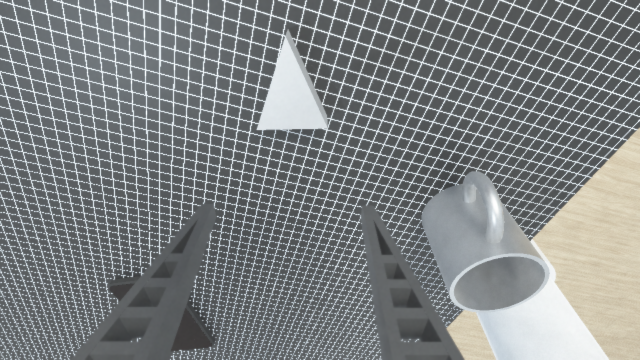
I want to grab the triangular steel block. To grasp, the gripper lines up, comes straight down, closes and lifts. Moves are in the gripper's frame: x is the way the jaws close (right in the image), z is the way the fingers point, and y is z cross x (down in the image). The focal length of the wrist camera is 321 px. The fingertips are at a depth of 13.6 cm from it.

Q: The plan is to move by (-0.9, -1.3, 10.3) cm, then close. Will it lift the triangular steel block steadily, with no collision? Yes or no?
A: Yes
